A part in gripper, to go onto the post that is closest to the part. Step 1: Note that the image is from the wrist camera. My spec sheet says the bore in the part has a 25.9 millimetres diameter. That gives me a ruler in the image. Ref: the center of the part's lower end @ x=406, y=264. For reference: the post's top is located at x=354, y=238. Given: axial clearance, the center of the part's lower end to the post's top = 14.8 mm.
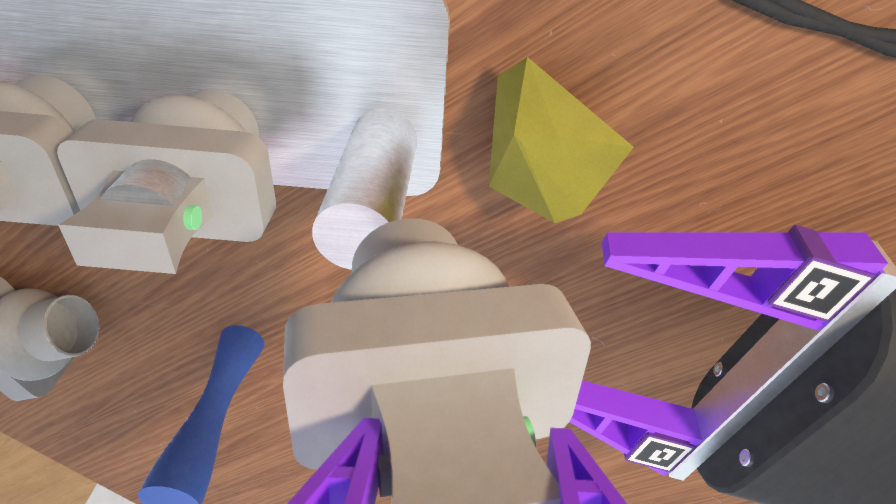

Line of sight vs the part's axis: 37°
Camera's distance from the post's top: 16.4 cm
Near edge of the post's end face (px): x=360, y=205
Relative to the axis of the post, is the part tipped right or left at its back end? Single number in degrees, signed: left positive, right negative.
-14
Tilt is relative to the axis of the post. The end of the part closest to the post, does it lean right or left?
It leans left.
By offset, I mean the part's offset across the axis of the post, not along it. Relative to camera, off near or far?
Near
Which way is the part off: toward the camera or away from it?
Toward the camera, 7.8 mm.
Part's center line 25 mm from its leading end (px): x=423, y=329
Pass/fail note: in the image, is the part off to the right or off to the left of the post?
Off to the right
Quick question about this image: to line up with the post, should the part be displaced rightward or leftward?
It should be displaced leftward.
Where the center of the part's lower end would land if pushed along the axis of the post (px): x=412, y=230
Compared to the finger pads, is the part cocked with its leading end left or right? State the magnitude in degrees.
15° left
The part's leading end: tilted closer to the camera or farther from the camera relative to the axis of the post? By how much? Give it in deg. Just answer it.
8° farther
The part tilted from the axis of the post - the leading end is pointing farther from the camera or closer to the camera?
Farther
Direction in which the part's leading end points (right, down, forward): [-0.21, -0.56, 0.80]
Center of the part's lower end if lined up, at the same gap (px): x=343, y=272
